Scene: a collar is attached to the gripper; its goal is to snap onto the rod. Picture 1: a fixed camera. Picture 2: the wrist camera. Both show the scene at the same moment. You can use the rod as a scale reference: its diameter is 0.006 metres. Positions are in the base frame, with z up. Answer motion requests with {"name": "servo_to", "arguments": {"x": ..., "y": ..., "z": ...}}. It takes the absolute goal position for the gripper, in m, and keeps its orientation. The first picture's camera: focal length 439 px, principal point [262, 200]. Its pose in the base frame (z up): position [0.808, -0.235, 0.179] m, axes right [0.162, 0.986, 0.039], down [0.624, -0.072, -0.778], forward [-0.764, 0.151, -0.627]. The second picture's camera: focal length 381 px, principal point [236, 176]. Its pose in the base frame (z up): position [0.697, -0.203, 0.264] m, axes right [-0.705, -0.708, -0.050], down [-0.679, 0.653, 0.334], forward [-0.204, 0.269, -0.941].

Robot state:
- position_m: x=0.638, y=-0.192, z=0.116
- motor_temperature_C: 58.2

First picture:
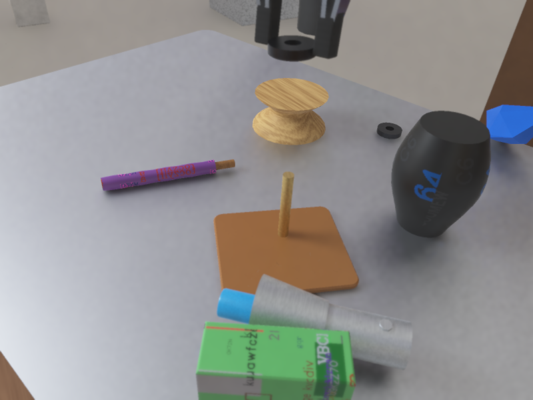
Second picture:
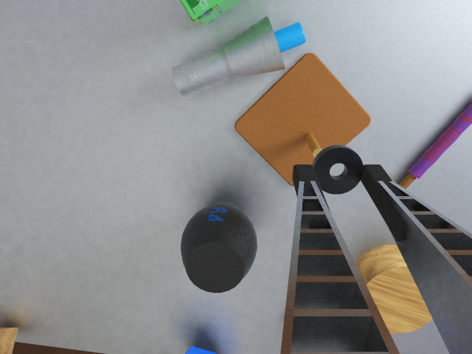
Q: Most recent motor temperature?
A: 58.2 C
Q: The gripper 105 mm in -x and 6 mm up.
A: {"name": "servo_to", "arguments": {"x": 0.533, "y": -0.192, "z": 0.122}}
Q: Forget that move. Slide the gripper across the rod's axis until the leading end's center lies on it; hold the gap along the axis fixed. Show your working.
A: Now at x=0.638, y=-0.192, z=0.116
Move by x=-0.013, y=0.007, z=0.000
x: 0.638 - 0.013 = 0.625
y: -0.192 + 0.007 = -0.185
z: 0.116 + 0.000 = 0.116
=> {"name": "servo_to", "arguments": {"x": 0.625, "y": -0.185, "z": 0.116}}
